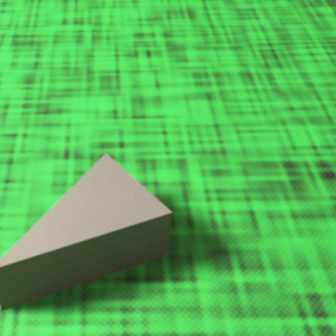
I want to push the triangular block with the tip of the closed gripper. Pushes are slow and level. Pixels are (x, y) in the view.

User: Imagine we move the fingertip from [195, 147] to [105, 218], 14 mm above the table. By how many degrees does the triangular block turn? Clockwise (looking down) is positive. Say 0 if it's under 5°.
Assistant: 0

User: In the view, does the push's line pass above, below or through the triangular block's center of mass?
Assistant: Through it

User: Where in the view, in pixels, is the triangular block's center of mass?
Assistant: [93, 230]
